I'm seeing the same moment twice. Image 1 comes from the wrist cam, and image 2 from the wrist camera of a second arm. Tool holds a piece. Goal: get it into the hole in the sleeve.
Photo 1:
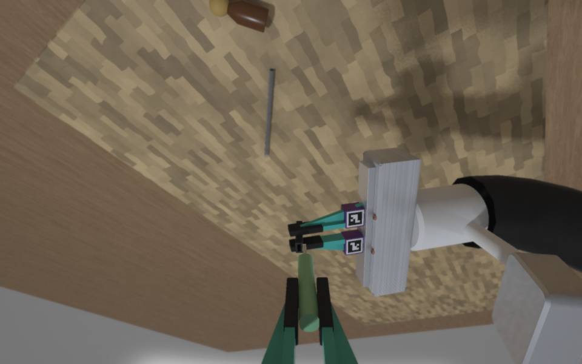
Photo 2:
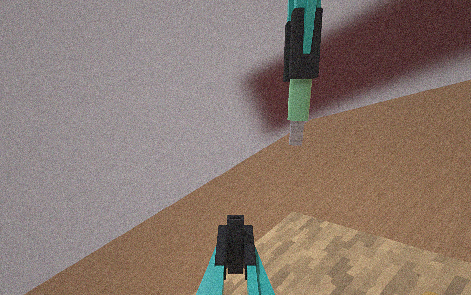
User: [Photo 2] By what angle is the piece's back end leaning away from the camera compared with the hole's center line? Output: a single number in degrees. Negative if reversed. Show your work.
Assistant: If it were straight, the piece would be seen about 80° from end-on
It's seen about 79° from end-on
Its back end leans 80 - 79 = 1° toward the camera, so its tip points away from the camera
Answer: -1
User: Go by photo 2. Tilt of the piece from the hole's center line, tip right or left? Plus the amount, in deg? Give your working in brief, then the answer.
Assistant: Tip at (295, 144)
30 mm back along its center line: (300, 85)
If it were straight, that would be at (298, 85)
The difference has a component of 1.7 px right
At about 2.08 px/mm, that's 1.7 / 2.08 = 0.8 mm
Its back end leans asin(0.8 / 30) = 2° that way, so its tip points left
Answer: Left, 2 degrees
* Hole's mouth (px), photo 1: (299, 247)
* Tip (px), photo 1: (304, 247)
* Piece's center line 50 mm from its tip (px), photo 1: (308, 312)
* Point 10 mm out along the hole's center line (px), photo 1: (298, 255)
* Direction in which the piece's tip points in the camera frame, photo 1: [0.01, -0.36, 0.93]
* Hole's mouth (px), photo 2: (235, 217)
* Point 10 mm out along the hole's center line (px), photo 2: (235, 201)
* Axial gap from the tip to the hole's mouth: 43.8 mm
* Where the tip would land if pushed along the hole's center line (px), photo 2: (291, 222)
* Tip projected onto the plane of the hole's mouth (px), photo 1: (303, 213)
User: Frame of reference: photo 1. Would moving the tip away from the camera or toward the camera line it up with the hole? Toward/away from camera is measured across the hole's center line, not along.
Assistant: Away
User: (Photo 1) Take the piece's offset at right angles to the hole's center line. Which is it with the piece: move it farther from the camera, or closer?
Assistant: Move it farther from the camera, 31.6 mm.
